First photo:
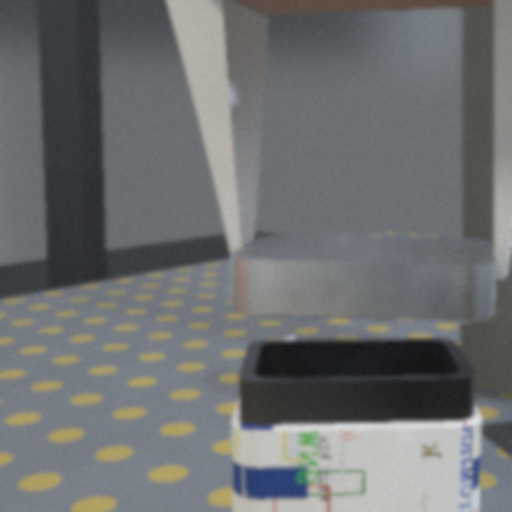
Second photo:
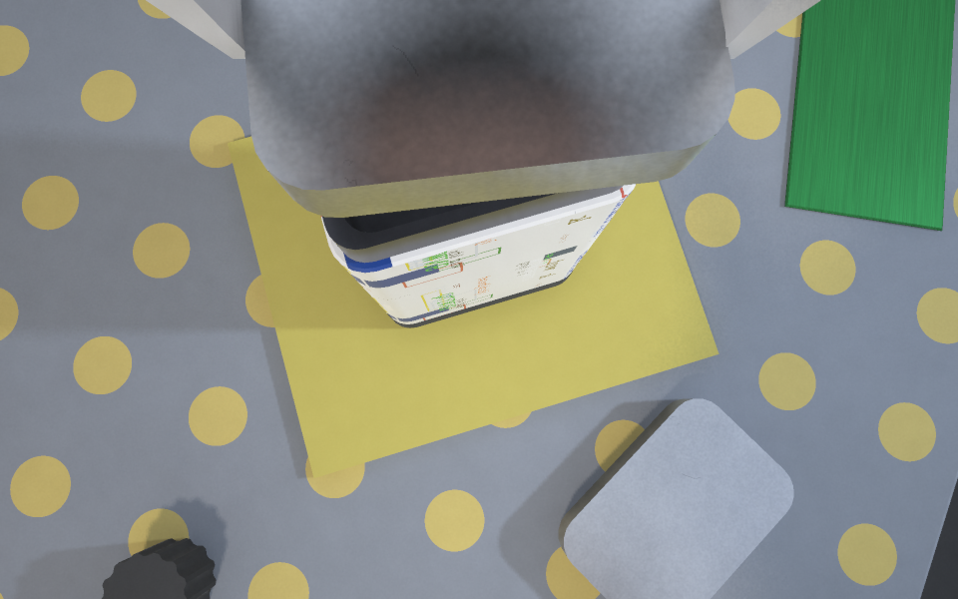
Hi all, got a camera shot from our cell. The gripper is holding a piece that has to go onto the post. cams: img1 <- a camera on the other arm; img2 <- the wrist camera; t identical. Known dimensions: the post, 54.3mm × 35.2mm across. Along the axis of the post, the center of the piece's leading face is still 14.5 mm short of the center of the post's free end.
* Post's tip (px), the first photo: [355, 357]
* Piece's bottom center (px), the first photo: [367, 299]
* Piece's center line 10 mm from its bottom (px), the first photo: [367, 258]
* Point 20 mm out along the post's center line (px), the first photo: [356, 277]
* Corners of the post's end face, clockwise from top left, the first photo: [249, 339], [453, 337], [479, 378], [236, 382]
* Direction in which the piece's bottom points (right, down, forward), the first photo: [-0.01, 0.99, 0.12]
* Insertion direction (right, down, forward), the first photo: [-0.01, 0.99, 0.12]
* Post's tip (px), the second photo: [465, 111]
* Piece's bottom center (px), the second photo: [482, 63]
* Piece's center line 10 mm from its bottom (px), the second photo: [483, 25]
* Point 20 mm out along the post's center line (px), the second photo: [463, 49]
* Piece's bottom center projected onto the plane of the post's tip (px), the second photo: [480, 106]
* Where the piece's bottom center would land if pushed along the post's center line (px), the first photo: [367, 357]
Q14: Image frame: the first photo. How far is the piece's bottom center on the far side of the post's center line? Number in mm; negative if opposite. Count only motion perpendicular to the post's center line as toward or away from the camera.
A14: 0.3
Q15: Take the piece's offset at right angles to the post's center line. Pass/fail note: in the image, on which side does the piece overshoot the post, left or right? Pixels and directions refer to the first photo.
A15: Right
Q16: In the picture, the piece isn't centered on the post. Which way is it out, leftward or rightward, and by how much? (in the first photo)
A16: Rightward, 2.7 mm
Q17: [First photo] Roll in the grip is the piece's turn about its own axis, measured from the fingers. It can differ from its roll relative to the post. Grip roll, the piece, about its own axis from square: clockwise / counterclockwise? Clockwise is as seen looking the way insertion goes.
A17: Counterclockwise
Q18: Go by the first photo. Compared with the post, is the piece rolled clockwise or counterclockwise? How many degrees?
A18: 9.8° clockwise
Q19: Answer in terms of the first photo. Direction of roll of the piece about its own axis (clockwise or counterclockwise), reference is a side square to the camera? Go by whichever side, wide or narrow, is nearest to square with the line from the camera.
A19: Clockwise
